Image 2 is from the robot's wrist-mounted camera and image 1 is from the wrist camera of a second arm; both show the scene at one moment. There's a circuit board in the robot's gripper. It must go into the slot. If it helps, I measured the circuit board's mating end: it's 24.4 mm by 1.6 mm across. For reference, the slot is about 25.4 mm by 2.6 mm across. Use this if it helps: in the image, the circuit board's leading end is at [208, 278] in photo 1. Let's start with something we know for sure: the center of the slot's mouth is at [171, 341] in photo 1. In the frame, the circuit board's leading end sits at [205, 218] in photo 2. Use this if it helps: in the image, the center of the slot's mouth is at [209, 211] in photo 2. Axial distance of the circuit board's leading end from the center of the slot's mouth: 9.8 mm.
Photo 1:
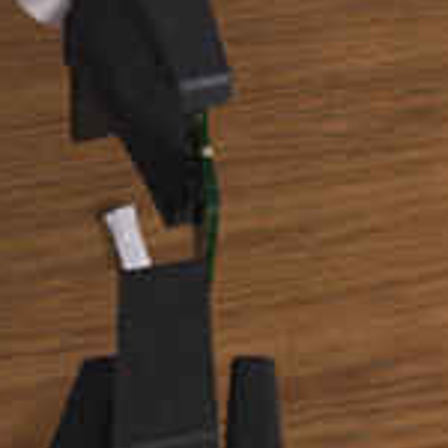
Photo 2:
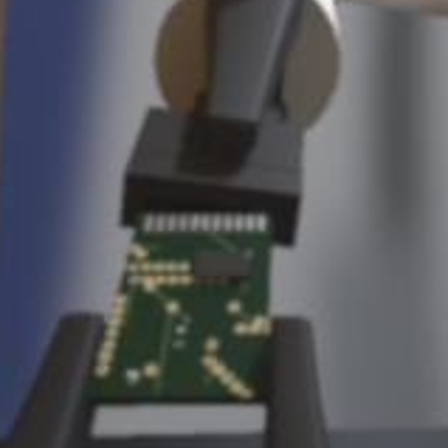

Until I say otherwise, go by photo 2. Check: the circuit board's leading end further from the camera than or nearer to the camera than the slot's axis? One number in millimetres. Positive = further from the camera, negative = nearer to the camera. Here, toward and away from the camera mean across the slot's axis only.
-6.1
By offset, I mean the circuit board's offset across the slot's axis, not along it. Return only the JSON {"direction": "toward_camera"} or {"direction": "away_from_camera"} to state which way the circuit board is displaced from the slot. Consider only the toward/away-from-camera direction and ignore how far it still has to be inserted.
{"direction": "toward_camera"}
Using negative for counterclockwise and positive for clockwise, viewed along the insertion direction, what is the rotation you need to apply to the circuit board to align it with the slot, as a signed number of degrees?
+7°
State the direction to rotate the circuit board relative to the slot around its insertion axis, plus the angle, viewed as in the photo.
clockwise, 7°
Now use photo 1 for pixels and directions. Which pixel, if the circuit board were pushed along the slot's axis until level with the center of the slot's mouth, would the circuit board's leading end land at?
[212, 335]
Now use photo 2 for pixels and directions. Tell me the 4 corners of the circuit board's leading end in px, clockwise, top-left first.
[138, 214], [272, 214], [272, 222], [138, 222]
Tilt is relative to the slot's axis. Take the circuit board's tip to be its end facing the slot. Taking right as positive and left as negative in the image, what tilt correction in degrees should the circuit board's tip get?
2°
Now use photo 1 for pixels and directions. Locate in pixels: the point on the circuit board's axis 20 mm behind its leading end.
[199, 179]
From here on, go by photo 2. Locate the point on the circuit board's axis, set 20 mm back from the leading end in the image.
[192, 307]
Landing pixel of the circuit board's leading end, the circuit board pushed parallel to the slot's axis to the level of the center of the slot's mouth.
[212, 183]
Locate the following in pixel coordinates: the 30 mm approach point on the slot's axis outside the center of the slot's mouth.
[185, 339]
